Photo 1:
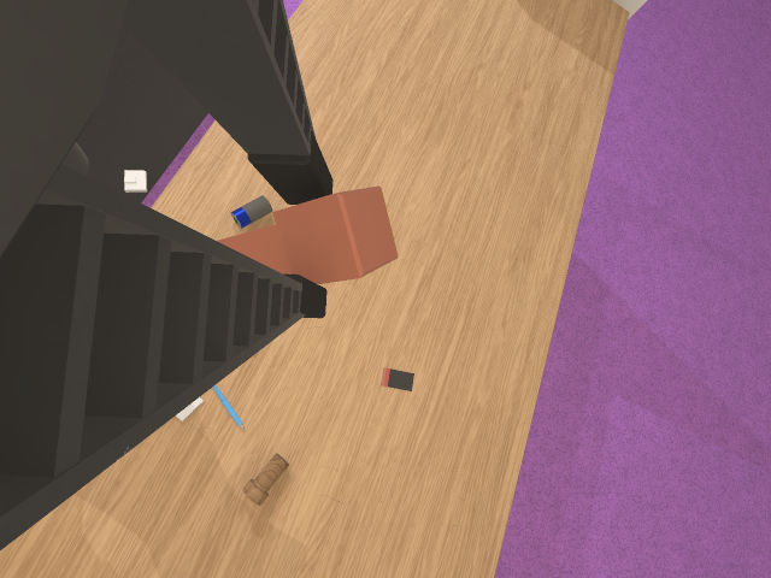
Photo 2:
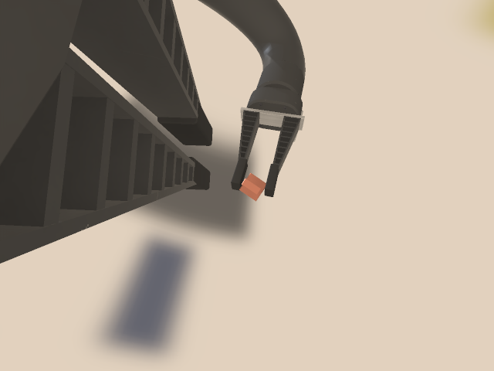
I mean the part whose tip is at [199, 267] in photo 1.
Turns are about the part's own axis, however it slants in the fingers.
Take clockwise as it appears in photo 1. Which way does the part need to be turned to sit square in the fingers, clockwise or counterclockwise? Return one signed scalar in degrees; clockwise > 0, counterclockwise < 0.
+23
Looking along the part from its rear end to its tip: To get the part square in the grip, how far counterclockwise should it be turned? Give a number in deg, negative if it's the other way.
-23
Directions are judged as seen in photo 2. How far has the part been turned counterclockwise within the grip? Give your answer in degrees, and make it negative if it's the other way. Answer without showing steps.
-23
